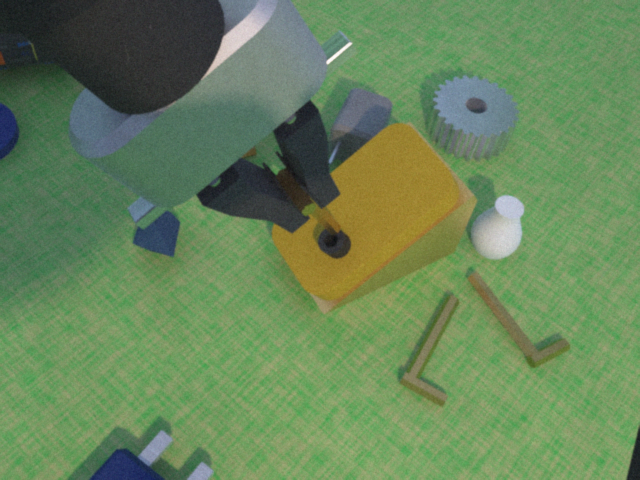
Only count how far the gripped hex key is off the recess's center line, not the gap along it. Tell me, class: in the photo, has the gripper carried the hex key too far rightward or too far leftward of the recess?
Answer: It has carried it too far rightward.
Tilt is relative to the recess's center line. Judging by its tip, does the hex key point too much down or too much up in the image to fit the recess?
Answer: down
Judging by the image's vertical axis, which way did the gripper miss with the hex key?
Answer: Up
